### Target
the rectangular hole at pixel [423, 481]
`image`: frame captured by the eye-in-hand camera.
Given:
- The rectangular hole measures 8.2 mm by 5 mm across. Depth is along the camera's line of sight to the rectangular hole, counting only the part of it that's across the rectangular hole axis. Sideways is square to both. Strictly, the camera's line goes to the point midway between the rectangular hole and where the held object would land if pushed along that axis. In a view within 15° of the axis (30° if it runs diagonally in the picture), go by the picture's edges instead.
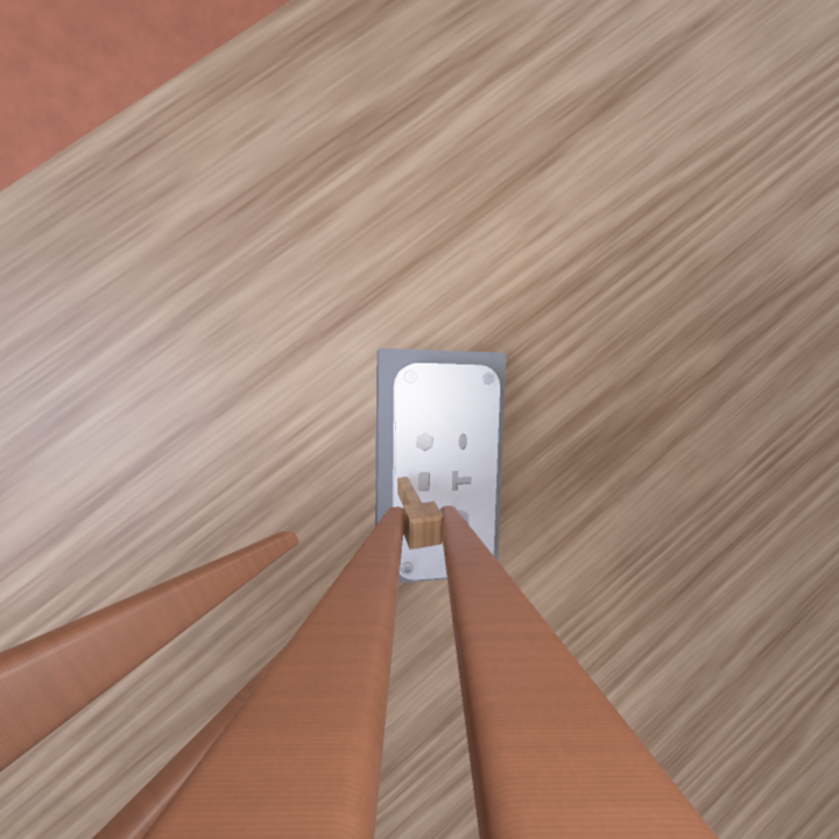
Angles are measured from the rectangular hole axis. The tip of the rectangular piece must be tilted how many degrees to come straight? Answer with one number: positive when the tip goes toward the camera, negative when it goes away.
-12°

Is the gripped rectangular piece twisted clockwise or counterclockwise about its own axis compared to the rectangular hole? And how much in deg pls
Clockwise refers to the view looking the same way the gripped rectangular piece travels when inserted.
3° counterclockwise

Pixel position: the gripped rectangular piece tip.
(402, 485)

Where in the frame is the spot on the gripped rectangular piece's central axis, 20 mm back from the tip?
(415, 510)

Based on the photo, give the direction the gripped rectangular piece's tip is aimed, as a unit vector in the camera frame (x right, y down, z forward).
[-0.27, -0.27, 0.92]

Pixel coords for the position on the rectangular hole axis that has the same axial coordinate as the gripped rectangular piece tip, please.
(425, 483)

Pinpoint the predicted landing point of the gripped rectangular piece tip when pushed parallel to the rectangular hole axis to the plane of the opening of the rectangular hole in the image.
(401, 483)

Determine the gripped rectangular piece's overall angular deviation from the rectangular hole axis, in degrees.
12
